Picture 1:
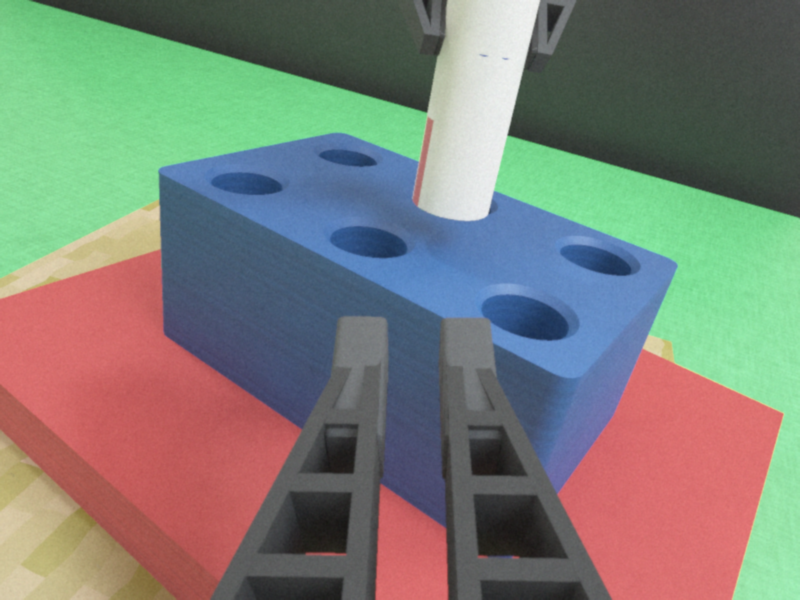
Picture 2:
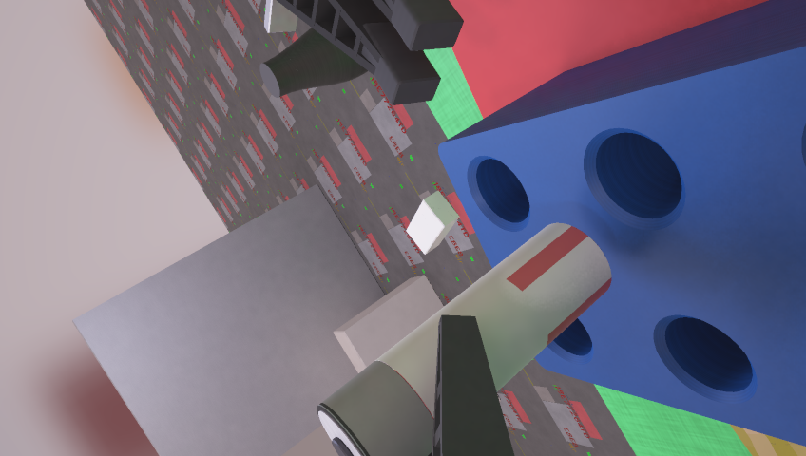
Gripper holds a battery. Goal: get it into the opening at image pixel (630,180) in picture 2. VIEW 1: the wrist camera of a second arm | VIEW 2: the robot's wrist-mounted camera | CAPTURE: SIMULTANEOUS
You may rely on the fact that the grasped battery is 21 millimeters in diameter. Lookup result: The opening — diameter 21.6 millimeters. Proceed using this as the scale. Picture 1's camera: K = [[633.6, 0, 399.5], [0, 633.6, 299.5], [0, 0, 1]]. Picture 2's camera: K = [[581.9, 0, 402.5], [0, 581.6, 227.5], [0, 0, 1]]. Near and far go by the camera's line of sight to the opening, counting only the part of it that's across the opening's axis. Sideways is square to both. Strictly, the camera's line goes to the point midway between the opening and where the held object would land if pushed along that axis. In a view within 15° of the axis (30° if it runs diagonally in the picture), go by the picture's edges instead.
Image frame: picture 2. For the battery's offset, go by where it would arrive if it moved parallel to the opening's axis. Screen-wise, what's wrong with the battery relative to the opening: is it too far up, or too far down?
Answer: It's too far down on the screen.

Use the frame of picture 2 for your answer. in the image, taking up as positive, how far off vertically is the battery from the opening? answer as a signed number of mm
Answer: -6 mm

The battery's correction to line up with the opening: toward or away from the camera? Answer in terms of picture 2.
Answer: Toward

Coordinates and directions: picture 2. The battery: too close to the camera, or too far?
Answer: Too far

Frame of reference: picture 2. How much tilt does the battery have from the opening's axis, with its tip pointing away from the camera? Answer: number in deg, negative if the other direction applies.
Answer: +0.3
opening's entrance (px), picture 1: [370, 236]
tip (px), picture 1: [450, 206]
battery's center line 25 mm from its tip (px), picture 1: [469, 114]
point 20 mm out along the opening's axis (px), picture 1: [380, 166]
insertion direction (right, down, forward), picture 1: [-0.16, 0.85, 0.50]
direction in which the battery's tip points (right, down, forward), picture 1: [-0.16, 0.86, 0.48]
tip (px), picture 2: [574, 259]
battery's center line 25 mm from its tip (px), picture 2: [505, 318]
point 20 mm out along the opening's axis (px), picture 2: [573, 224]
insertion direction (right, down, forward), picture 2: [0.77, -0.49, 0.41]
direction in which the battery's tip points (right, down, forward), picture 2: [0.75, -0.51, 0.42]
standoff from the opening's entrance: 11 mm
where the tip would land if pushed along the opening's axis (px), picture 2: [603, 236]
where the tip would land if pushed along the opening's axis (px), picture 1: [442, 242]
